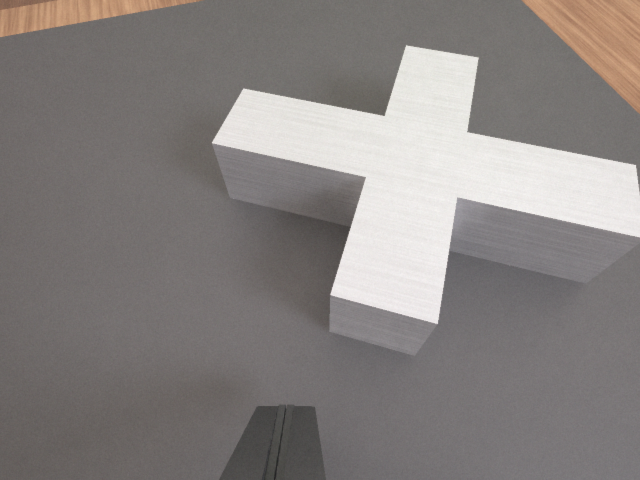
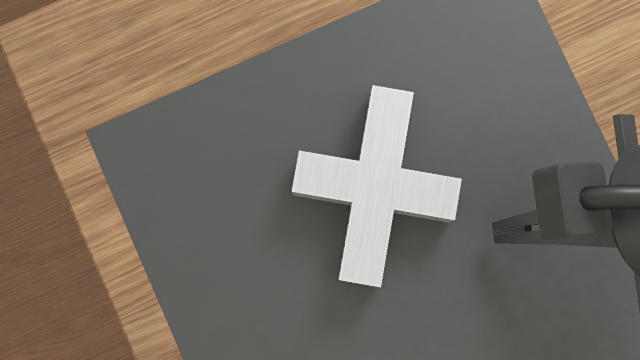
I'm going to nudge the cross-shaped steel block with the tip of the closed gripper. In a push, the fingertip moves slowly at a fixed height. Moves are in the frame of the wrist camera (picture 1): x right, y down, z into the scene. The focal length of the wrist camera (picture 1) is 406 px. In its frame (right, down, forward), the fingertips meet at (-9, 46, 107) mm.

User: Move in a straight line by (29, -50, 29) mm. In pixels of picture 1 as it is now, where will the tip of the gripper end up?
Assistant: (381, 229)

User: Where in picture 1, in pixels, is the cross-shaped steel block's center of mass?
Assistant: (409, 183)

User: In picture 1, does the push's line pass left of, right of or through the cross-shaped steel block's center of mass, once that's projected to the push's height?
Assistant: Through it

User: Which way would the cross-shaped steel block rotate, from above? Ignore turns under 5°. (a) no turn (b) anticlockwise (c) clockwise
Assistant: a
